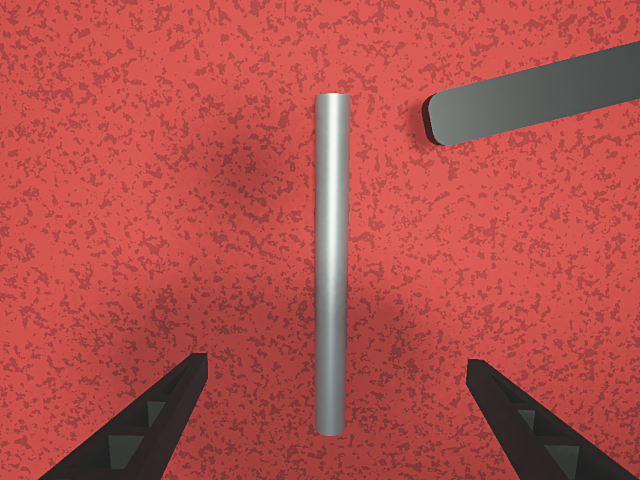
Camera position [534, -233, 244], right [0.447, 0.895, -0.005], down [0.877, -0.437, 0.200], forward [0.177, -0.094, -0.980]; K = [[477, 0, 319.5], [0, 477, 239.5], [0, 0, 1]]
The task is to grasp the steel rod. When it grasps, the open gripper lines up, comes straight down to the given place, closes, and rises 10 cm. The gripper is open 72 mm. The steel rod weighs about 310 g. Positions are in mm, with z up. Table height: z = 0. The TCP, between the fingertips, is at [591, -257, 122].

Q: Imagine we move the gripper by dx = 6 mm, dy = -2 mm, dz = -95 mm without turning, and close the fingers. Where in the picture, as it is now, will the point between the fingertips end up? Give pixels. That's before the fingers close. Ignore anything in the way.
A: [333, 288]

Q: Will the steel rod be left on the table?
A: Yes.

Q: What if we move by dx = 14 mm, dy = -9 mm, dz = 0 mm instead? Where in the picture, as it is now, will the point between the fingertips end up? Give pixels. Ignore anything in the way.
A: [328, 421]

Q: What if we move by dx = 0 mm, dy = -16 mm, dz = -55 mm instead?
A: [295, 320]

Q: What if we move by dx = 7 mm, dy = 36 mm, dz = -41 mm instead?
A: [433, 289]

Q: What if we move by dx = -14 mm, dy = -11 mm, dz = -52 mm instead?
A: [292, 287]

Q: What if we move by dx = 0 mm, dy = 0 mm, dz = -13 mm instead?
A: [335, 348]

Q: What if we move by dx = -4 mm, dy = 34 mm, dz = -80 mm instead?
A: [397, 243]

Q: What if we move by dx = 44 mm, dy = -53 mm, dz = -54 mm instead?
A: [264, 449]

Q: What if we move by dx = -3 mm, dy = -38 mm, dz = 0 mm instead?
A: [213, 415]
